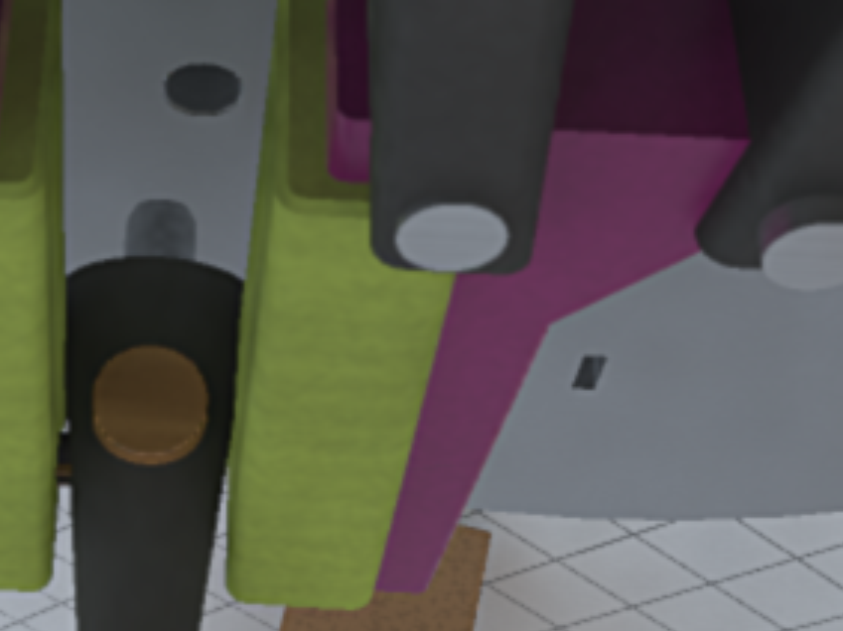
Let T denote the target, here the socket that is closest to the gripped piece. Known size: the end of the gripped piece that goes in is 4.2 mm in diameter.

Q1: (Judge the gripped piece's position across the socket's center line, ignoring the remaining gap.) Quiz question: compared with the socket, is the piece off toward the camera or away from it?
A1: Toward it

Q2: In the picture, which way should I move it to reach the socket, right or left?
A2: right

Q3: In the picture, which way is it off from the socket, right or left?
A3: left

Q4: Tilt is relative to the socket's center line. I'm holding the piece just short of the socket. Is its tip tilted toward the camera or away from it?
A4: Toward the camera.

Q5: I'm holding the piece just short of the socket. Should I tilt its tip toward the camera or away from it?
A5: Away from the camera.
